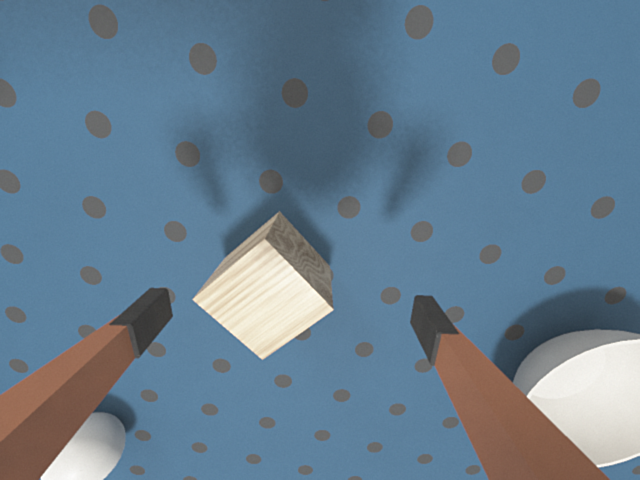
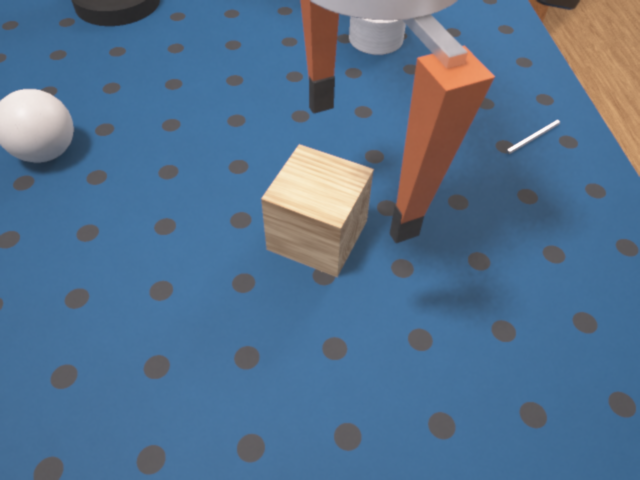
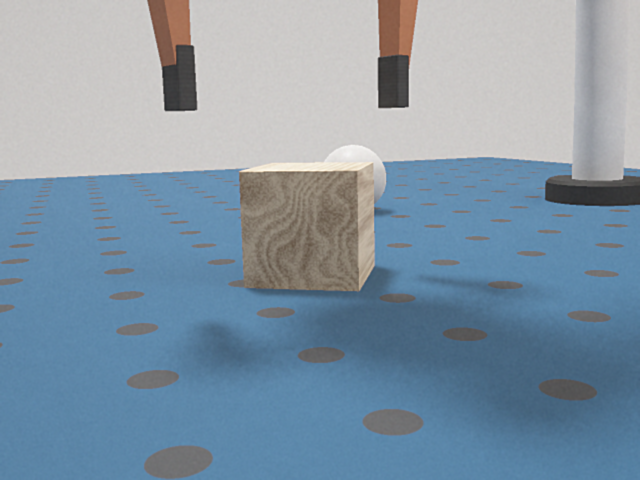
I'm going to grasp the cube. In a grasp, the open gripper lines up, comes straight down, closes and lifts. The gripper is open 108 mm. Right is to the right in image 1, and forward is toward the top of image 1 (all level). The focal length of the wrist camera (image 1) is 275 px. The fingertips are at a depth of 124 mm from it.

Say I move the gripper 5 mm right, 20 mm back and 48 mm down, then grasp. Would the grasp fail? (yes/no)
yes
